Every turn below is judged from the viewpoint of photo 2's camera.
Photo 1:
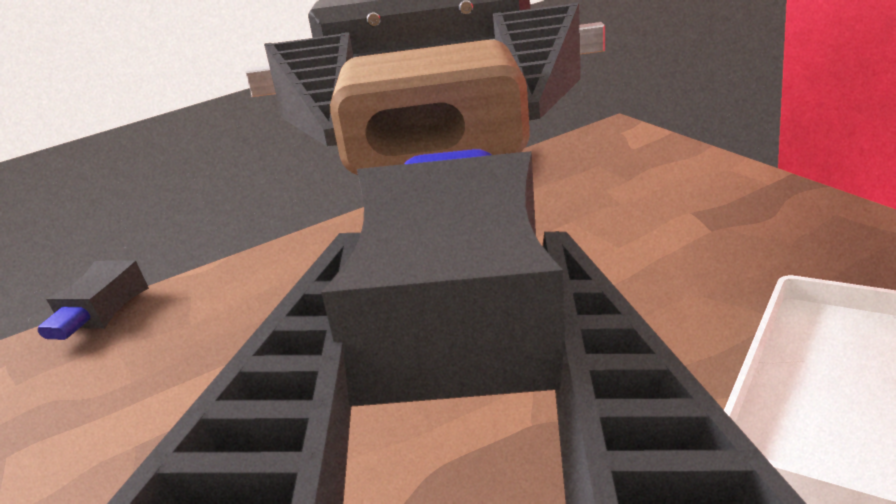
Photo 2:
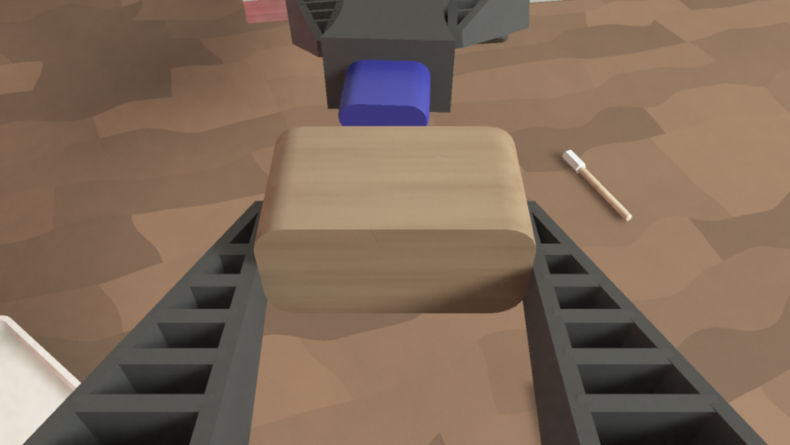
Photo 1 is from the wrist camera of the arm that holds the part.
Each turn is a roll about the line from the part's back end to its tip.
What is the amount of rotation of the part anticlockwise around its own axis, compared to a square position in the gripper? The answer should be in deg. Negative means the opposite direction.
-6
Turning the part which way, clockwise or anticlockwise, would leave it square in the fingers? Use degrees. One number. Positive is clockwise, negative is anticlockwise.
-6
